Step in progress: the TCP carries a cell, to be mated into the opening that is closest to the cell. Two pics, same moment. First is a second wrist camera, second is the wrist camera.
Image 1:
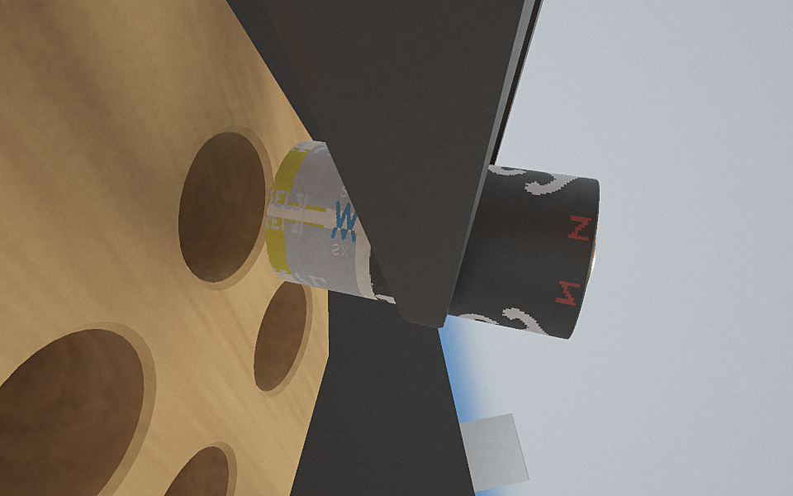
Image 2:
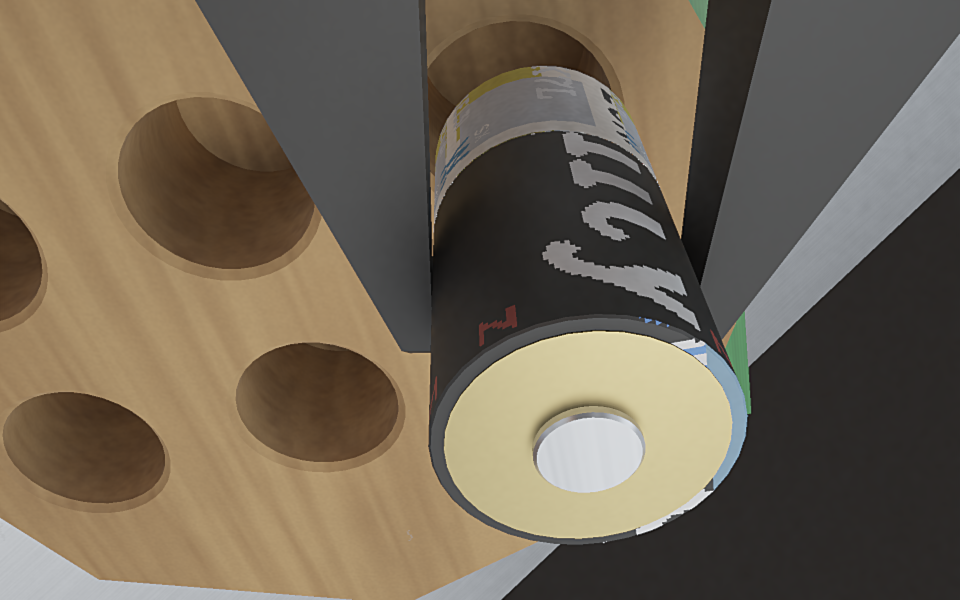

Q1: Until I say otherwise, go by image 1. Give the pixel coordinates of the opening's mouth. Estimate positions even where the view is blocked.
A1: [233, 209]
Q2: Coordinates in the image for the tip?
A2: [299, 211]
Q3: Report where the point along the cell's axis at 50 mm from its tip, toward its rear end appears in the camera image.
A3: [583, 260]
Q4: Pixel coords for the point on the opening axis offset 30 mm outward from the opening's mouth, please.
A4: [385, 236]
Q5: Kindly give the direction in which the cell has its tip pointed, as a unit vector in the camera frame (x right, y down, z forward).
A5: [-0.96, -0.17, 0.24]
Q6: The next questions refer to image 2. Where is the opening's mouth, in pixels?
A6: [514, 125]
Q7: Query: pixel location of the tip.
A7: [537, 163]
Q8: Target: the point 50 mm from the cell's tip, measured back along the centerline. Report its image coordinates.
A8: [587, 444]
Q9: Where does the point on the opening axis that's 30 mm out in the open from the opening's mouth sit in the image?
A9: [530, 239]
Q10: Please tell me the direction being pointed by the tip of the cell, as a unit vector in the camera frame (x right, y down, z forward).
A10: [-0.02, -0.59, 0.81]
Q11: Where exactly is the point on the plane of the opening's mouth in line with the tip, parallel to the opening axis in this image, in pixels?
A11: [529, 121]
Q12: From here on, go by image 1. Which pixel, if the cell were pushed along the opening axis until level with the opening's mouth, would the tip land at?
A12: [238, 201]
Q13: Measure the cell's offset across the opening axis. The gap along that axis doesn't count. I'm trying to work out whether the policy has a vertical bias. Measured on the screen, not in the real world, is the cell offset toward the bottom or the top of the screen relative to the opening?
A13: Top
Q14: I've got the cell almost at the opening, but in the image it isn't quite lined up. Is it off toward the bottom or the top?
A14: top
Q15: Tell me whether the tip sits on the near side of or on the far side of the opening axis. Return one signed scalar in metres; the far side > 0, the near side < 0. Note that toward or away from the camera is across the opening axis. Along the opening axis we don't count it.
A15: +0.0014
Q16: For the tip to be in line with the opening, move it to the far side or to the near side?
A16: near side
